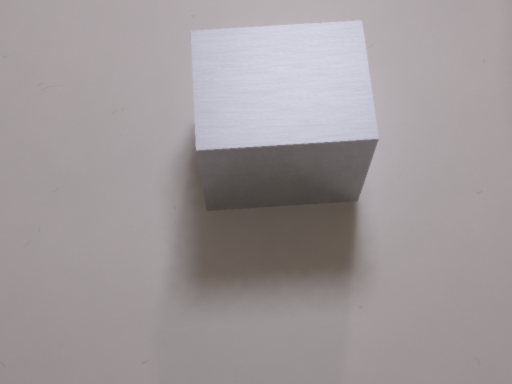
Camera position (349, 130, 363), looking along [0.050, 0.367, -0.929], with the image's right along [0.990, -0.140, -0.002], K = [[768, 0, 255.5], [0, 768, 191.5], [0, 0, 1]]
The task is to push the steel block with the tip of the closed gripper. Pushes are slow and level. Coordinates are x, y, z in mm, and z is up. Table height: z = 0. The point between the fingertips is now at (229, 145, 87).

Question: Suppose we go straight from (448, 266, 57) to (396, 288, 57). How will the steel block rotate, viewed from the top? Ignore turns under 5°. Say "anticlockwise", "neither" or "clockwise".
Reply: neither
